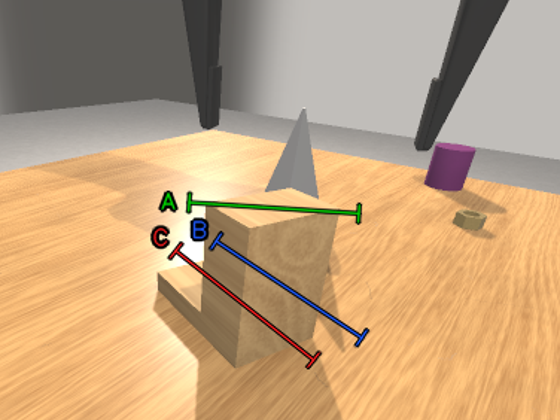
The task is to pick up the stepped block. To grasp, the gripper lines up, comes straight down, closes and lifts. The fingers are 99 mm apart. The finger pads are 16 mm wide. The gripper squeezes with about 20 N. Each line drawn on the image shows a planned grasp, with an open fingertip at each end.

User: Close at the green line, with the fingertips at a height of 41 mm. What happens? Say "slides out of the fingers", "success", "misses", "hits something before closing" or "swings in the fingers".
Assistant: misses
